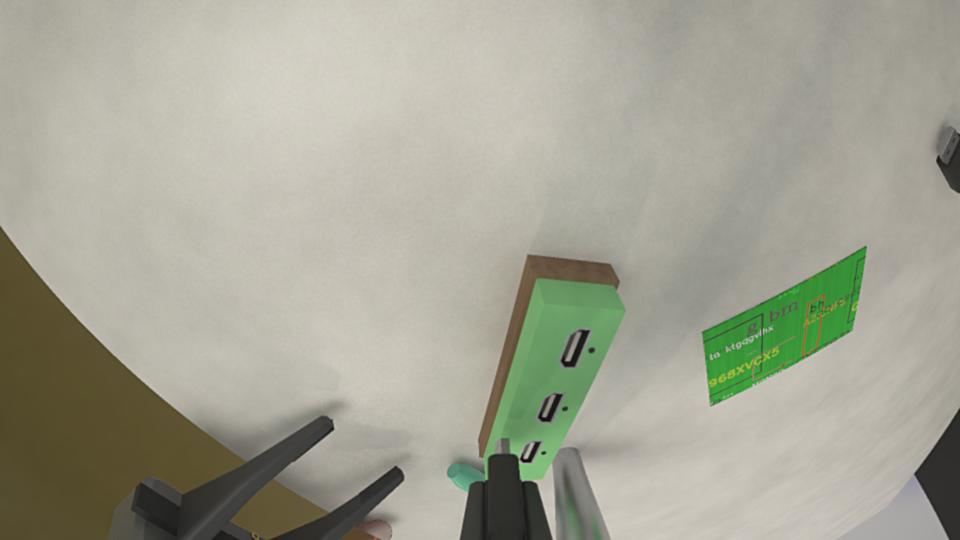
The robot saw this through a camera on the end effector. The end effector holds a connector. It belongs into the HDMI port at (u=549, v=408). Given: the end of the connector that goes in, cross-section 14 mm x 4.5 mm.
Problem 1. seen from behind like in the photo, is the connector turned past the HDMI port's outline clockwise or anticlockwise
anticlockwise
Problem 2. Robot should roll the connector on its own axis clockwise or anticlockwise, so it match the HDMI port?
clockwise
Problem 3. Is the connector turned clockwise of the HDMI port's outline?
No.
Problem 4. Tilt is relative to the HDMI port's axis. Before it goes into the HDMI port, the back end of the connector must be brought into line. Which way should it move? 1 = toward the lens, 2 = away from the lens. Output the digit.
2
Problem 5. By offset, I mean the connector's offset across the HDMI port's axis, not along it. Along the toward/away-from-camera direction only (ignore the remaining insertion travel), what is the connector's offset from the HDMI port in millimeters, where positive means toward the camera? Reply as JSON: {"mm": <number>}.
{"mm": -10.0}
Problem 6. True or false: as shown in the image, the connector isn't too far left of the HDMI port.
False
